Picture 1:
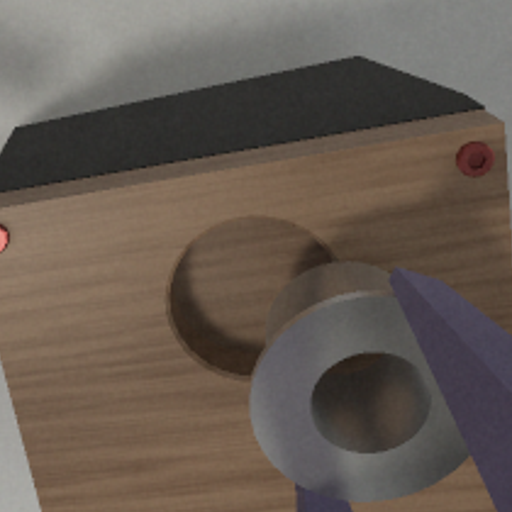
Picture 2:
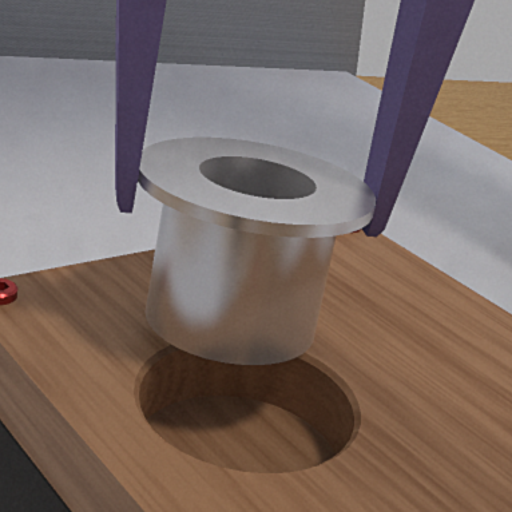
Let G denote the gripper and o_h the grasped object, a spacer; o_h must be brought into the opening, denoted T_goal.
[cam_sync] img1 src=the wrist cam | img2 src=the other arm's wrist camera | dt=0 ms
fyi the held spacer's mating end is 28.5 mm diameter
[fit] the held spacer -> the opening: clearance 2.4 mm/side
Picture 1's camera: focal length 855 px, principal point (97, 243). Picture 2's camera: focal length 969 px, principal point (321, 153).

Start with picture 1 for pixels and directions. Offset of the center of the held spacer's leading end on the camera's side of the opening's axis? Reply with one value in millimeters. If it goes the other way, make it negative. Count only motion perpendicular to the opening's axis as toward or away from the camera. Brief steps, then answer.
Picture 1: leading end at (341, 330), opening at (255, 301)
Picture 2: leading end at (230, 320), opening at (249, 397)
Let g be the gap along the axis, d the offset away from picture 1's camera, and s the offset to the right in picture 1
s ≈ 14.5 mm
In picture 1 it looks 7.0 mm out along the axis: 0.4 g + 0.91 d - 0.1 s = 7.0
In picture 2 it looks 11.6 mm out along the axis: 0.83 g + 0.41 d + 0.38 s = 11.6
Solving: g = 3.5 mm, d = 7.7 mm
Final answer: -7.7
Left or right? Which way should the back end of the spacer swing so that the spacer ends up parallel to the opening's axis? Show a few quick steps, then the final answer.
Leading end at (341, 330)
20 mm back along its center line: (362, 385)
If it were straight, that would be at (357, 381)
The difference has a component of 4.3 px right
At about 6.18 px/mm, that's 4.3 / 6.18 = 0.7 mm
Its back end leans asin(0.7 / 20) = 2° that way, so its leading end points left
Final answer: left
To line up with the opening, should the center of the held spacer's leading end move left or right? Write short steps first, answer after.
Leading end at (341, 330), opening at (255, 301)
Gap along the axis ≈ 3.5 mm
Pushed straight in, it lands at (338, 323)
Its miss has a component of 76.9 px right
Scale that way ≈ 5.29 px/mm
Offset = 76.9 / 5.29 = 14.5 mm
Final answer: left
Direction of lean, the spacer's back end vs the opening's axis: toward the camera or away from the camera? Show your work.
If it were straight, the spacer would be seen about 26° from end-on
It's seen about 29° from end-on
Its back end leans 29 - 26 = 3° away from the camera, so its leading end points toward the camera
Final answer: away
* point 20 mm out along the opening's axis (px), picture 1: (260, 347)
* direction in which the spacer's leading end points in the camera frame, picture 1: [0.08, -0.36, 0.93]
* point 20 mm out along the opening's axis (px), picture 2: (271, 282)
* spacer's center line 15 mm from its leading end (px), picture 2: (246, 238)
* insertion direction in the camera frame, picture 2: [-0.19, 0.92, 0.33]
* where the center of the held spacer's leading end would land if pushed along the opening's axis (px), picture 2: (227, 338)
